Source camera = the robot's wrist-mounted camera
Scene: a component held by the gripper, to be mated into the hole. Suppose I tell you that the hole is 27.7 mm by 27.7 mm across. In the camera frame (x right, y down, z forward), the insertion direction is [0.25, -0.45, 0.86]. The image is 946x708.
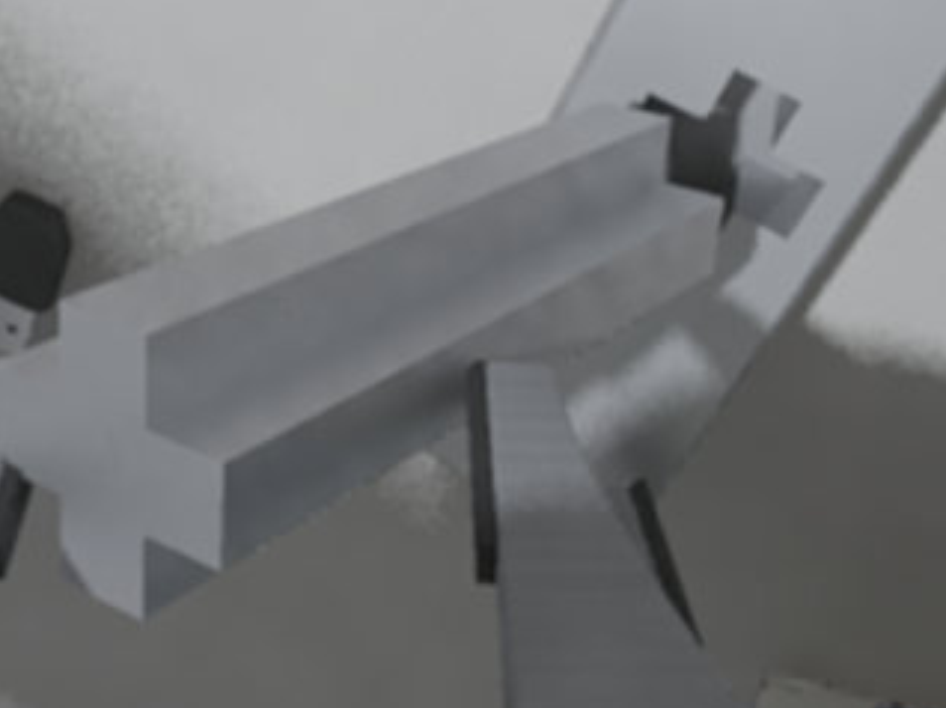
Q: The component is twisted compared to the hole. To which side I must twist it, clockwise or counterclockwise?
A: Clockwise
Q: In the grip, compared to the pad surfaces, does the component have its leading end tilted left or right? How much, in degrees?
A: Right, 35 degrees
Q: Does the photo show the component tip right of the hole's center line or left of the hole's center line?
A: Left
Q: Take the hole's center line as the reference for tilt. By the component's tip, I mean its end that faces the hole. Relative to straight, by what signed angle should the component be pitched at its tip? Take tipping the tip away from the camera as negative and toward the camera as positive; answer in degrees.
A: +5°
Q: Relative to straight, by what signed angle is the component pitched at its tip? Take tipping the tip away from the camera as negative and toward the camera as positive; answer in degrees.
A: -5°
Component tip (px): (623, 209)
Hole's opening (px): (718, 166)
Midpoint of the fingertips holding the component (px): (264, 374)
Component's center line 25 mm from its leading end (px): (525, 257)
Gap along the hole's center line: 18.4 mm
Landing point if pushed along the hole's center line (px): (639, 156)
